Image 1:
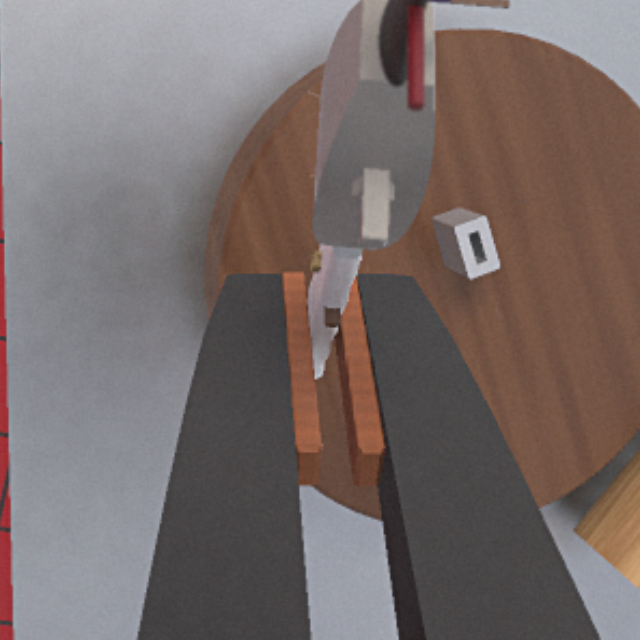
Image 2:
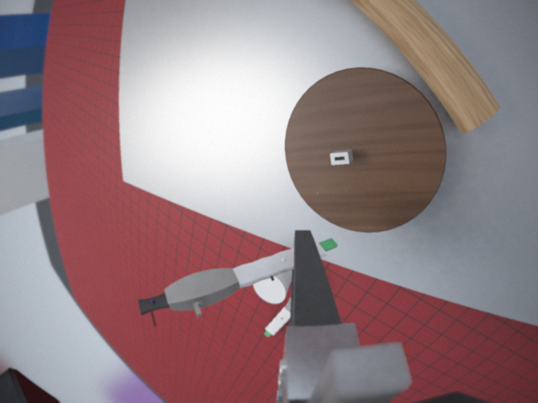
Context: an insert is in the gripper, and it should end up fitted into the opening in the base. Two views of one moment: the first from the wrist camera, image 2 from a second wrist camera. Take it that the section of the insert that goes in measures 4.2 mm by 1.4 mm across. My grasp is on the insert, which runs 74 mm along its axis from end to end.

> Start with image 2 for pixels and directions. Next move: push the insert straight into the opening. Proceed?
No. Tilt the insert's rear end 34 degrees right and 6 degrees toward the top of the picture, pivoting on its tip. Roll it 27 degrees counterclockwise, as seen from its rear end. Move the insert 5.4 mm left and 29.5 mm toward the top of the picture. Then guide it straight in.
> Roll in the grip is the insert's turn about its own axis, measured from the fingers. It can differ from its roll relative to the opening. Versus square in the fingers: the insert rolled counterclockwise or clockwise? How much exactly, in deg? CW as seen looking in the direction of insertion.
6 degrees clockwise
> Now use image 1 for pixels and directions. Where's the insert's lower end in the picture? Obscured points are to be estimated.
(308, 358)
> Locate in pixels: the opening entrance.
(477, 247)
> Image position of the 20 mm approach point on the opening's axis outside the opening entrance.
(555, 280)
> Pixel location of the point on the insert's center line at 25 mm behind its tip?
(329, 282)
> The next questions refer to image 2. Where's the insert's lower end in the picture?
(334, 242)
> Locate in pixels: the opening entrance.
(339, 158)
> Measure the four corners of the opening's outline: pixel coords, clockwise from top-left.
(334, 157), (344, 156), (344, 160), (334, 160)
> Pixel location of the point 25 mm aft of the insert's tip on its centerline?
(277, 264)
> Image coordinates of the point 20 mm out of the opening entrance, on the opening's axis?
(324, 167)
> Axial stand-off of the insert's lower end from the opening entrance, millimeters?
16.7 mm
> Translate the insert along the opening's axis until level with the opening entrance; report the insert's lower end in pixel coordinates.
(345, 226)
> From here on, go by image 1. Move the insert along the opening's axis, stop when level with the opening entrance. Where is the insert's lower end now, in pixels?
(273, 319)
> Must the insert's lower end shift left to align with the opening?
no
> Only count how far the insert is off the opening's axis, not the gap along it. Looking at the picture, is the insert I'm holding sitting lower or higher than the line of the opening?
lower
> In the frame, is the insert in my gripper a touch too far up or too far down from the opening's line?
down
